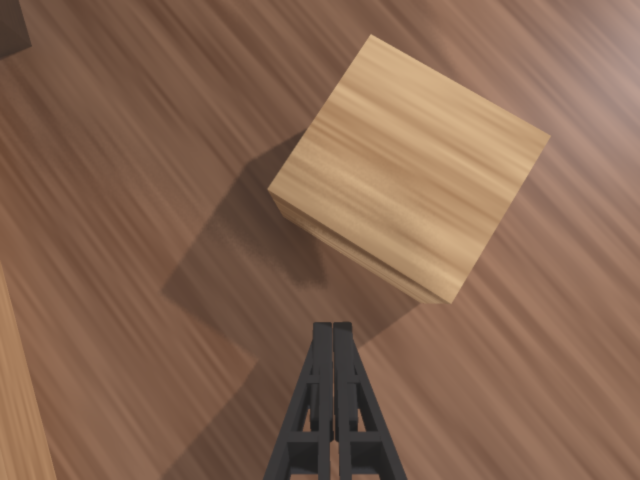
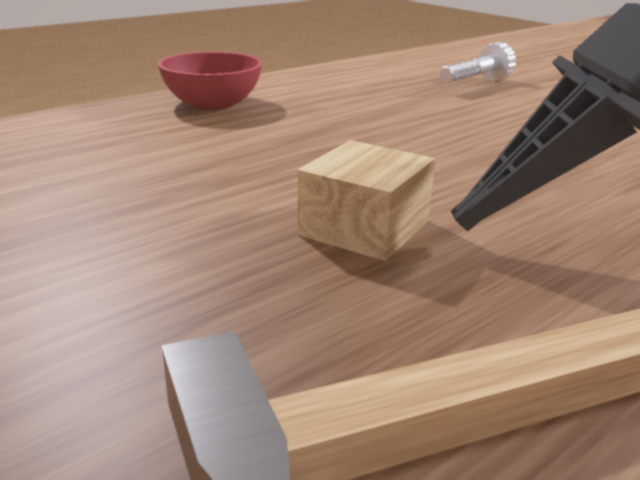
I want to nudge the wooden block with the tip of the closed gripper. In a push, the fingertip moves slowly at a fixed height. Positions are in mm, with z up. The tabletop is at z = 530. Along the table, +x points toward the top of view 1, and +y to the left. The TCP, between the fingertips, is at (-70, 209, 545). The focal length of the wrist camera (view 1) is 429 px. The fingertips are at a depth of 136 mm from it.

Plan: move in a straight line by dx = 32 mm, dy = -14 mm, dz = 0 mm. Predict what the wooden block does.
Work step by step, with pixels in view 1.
The push goes from (332, 333) to (375, 234).
In view 1, it goes mostly up.
The center of mass is at (398, 181). Projected to the push's height, it's at (396, 185).
The push's line passes through the center of mass.
Pushing up, through the center of mass, slides it with almost no turn.
Answer: It slides along with almost no turn.

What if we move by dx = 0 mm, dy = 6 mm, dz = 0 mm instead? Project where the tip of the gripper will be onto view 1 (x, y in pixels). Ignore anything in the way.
(313, 332)

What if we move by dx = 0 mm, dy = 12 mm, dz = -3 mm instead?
(295, 332)
